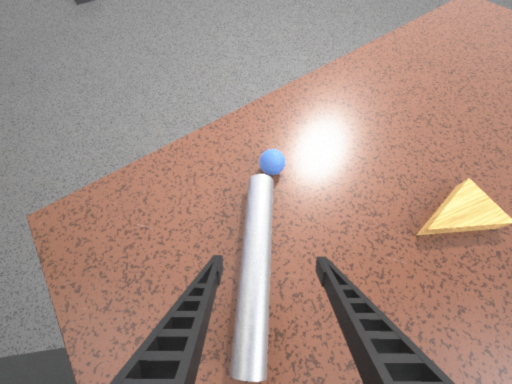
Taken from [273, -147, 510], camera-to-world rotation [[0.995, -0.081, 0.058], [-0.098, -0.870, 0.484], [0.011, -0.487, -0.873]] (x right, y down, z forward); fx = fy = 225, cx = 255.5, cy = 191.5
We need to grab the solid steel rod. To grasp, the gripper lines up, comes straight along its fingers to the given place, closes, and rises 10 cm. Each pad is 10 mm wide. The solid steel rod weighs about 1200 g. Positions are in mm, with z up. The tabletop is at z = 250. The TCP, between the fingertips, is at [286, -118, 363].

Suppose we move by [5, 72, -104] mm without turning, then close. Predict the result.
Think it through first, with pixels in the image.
Open fingertips: [236, 219] and [285, 219]
Their height above the table: 9 mm
Way in: clear.
The fingers overlap it by 38 mm from their tips.
Width at the pads: 32 mm
Once gripped, the pads press on it about 5° from head-on.
Weight: about 1200 g
Center of mass: [255, 259]
That's more twist than the pads can resist.
Answer: It swings in the fingers, since they grip too far from its center of mass.
